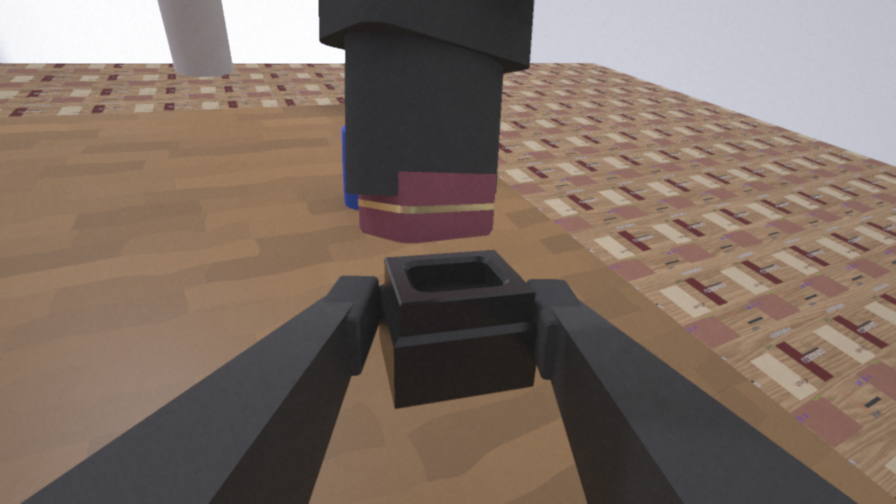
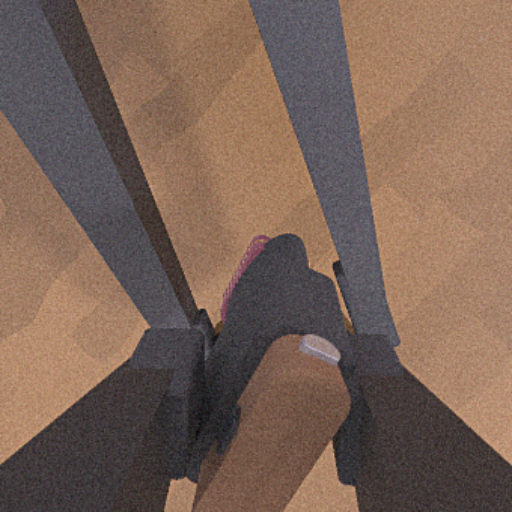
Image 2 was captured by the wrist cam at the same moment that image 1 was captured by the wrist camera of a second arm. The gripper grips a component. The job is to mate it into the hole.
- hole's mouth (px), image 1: [454, 272]
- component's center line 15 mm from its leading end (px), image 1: [430, 128]
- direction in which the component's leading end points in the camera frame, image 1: [-0.04, 0.98, 0.19]
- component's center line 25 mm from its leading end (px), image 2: [265, 335]
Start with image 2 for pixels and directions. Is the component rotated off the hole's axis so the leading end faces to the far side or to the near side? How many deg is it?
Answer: 10 deg to the near side
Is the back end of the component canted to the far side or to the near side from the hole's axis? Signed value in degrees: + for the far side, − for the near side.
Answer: 10
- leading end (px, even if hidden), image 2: [265, 278]
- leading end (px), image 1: [427, 233]
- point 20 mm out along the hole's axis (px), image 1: [458, 179]
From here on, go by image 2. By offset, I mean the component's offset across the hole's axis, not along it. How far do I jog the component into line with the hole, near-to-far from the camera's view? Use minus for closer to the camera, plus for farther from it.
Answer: +22.3 mm
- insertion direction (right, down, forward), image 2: [0.08, -0.23, 0.97]
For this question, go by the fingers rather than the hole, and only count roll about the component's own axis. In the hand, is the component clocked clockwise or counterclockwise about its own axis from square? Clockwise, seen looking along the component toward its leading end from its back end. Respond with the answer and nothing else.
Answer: clockwise
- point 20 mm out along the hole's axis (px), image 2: [281, 389]
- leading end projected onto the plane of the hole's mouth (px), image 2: [269, 262]
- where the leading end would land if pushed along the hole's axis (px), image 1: [425, 330]
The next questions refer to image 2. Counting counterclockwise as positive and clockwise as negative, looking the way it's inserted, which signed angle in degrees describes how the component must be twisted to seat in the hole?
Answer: -26°
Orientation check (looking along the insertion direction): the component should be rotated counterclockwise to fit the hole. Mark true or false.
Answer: False
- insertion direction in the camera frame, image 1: [-0.03, 0.92, 0.38]
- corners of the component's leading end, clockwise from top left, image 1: [357, 231], [442, 224], [495, 234], [406, 244]
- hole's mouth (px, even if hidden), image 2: [284, 357]
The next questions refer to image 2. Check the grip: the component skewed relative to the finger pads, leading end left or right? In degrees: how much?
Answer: 1 deg left
